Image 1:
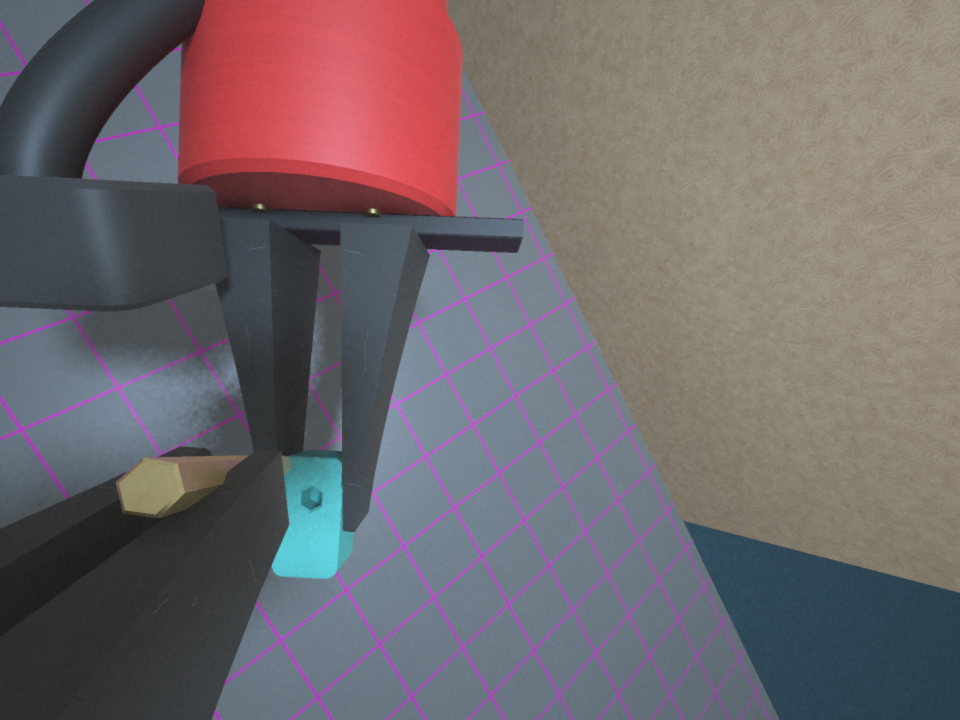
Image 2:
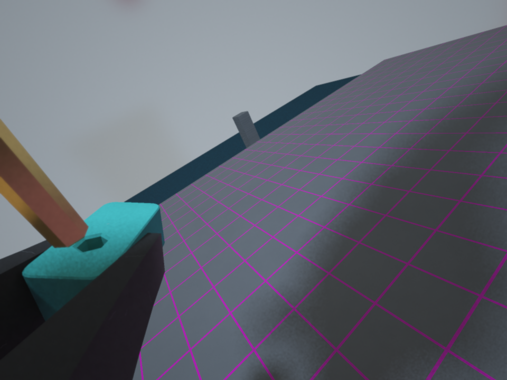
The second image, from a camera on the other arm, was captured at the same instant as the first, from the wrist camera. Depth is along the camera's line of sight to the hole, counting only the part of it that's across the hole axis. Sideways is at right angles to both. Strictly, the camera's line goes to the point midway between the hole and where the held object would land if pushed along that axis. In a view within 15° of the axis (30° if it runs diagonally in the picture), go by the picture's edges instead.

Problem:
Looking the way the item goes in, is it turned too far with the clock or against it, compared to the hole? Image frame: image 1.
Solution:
Against it

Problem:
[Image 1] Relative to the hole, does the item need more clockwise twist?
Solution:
Yes.

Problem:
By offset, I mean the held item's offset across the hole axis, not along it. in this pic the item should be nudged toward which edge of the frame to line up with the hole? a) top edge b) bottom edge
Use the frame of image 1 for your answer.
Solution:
b

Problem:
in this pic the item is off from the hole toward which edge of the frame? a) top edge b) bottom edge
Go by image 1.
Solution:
a

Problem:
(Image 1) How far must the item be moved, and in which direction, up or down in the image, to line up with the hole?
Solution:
13 mm down

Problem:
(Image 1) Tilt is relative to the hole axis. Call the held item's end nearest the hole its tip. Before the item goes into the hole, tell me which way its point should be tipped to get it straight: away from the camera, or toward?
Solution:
Toward
